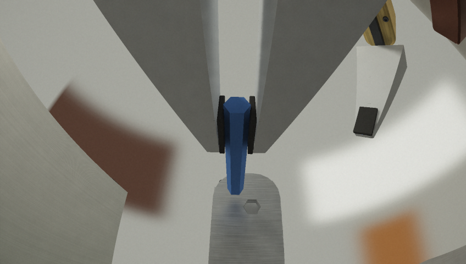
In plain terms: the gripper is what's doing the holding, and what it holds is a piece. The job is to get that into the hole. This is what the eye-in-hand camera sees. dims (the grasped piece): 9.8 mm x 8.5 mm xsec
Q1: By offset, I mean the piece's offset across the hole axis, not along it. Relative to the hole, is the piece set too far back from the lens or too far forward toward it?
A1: Too far back from the lens, 5.0 mm.
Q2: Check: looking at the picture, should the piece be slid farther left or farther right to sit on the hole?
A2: Farther right
